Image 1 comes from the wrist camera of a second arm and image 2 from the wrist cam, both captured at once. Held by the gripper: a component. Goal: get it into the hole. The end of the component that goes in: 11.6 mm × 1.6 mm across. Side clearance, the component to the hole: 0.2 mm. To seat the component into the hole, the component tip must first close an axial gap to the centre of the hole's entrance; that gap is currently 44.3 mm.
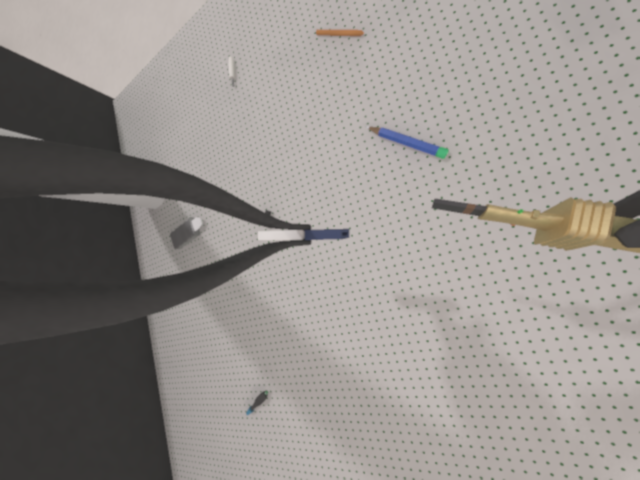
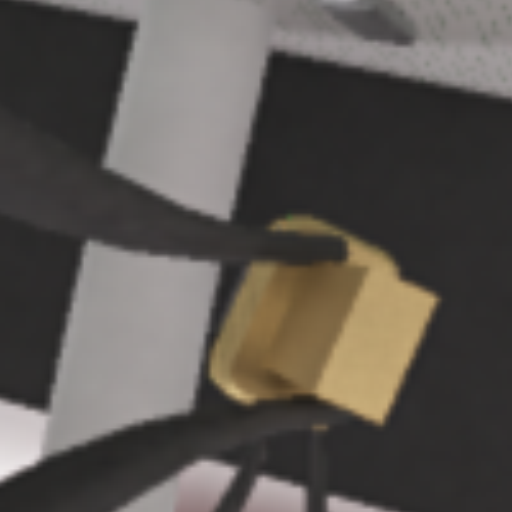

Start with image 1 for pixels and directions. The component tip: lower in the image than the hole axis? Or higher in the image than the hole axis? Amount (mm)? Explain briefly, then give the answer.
Leading end at (432, 204), hole at (345, 233)
Gap along the axis ≈ 44.3 mm
Pushed straight in, it lands at (343, 209)
Its miss has a component of 24.4 px toward the top of the picture
Scale that way ≈ 1.78 px/mm
Offset = 24.4 / 1.78 = 13.7 mm
Answer: 13.7 mm higher
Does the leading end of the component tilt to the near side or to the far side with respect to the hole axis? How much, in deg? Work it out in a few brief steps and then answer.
If it were straight, the component would be seen about 94° from end-on
It's seen about 91° from end-on
Its tail end leans 94 - 91 = 3° to the near side, so its leading end points to the far side
Answer: 3° to the far side
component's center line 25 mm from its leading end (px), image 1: (494, 214)
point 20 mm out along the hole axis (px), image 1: (381, 233)
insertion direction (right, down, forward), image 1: [-0.92, 0.01, 0.39]
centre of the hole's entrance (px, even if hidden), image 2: (316, 307)
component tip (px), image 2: (234, 299)
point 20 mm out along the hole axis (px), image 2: (317, 306)
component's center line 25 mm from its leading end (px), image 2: (264, 308)
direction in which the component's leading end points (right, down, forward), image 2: [-0.32, -0.06, 0.95]
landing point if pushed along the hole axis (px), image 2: (249, 302)
